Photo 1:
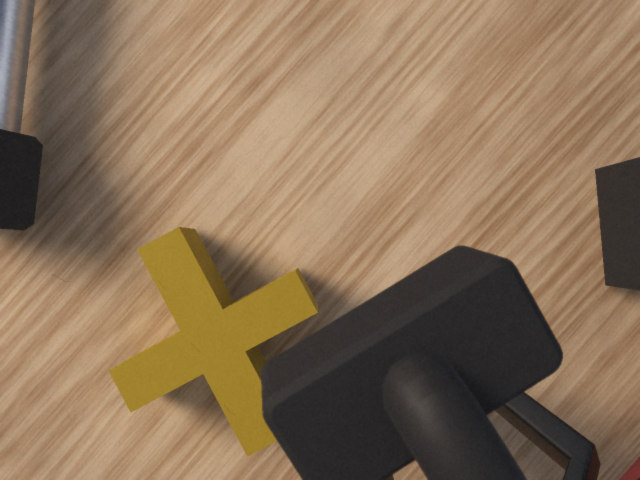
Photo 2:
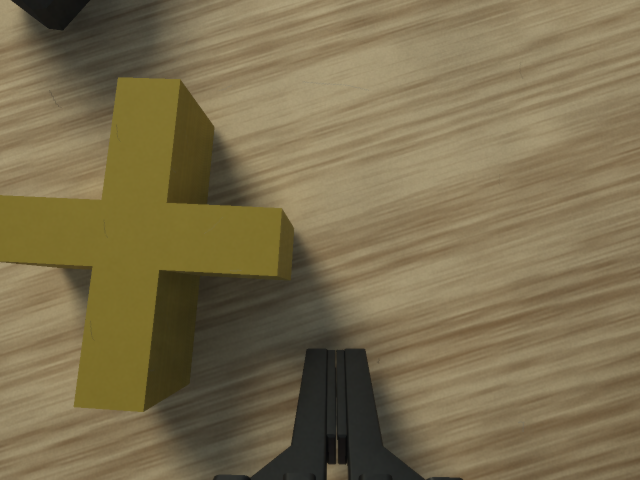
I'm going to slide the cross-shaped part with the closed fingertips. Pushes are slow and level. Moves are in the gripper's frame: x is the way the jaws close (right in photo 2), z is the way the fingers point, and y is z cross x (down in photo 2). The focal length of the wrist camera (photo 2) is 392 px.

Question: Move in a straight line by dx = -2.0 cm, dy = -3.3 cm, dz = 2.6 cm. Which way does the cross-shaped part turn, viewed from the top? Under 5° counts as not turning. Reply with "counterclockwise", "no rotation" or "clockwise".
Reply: counterclockwise

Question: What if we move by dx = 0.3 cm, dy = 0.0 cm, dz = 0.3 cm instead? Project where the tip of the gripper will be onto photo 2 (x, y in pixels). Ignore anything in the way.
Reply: (344, 355)
